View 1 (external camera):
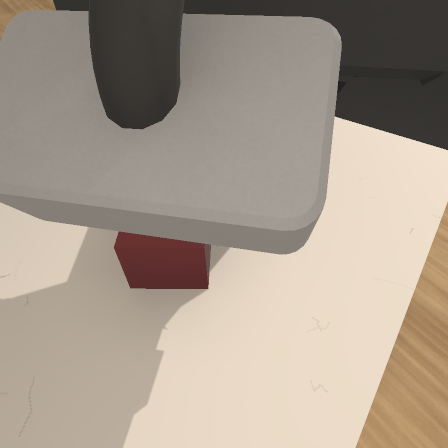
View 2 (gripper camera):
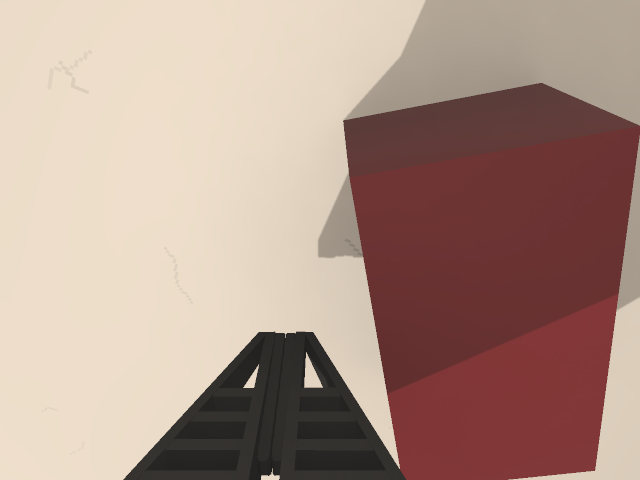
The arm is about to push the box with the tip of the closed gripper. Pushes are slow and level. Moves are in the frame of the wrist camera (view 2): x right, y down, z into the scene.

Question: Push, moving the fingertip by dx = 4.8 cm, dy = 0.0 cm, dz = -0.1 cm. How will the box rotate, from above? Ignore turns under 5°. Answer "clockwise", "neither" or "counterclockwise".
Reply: counterclockwise

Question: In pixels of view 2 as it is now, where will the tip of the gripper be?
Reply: (511, 339)

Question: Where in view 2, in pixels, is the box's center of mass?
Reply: (469, 296)
